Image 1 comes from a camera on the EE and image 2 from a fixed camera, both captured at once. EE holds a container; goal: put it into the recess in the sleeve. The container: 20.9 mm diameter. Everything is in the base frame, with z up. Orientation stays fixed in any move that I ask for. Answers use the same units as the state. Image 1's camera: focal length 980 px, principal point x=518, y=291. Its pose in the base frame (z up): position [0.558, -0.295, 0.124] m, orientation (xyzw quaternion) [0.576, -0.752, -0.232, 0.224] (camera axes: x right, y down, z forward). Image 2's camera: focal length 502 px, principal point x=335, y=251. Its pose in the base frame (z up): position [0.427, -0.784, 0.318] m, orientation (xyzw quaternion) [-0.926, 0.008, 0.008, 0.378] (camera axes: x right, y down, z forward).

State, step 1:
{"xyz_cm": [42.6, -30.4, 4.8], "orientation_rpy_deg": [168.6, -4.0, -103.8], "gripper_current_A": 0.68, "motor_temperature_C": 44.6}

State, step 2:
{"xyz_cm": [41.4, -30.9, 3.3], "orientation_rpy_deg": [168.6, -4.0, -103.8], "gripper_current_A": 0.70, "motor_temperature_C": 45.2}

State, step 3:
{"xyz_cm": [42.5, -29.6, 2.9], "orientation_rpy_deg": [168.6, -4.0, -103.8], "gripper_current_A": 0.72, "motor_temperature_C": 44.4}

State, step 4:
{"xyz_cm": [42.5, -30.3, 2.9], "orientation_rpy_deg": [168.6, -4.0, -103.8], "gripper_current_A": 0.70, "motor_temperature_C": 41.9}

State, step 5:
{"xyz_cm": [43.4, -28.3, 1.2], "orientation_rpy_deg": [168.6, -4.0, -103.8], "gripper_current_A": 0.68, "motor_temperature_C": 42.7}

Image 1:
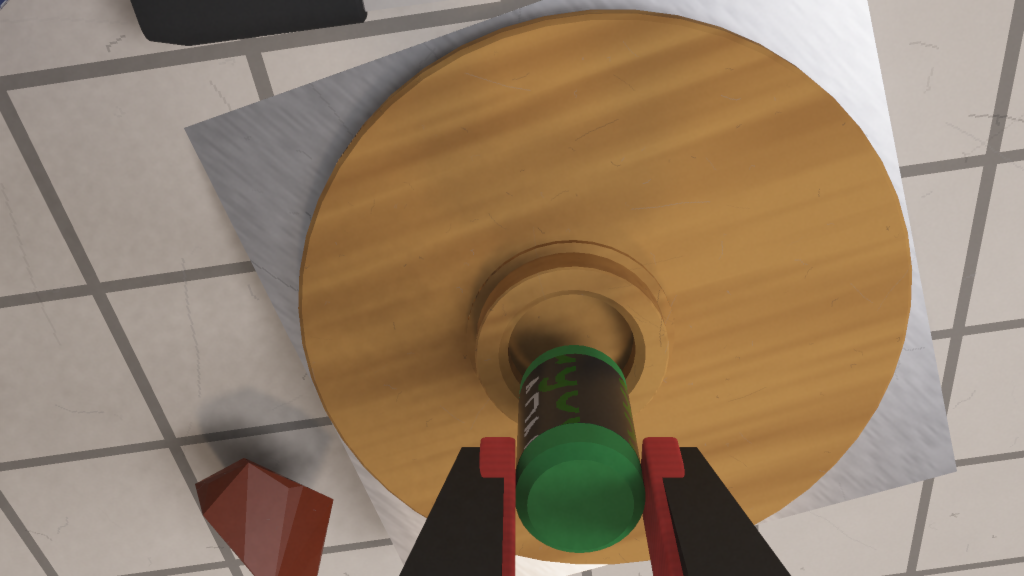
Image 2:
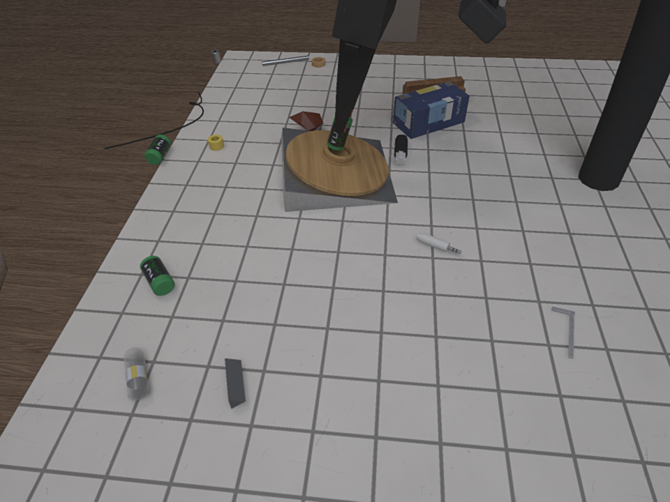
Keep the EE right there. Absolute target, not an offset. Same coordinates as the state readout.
[43.4, -28.3, 1.2]
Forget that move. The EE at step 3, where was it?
[42.5, -29.6, 2.9]
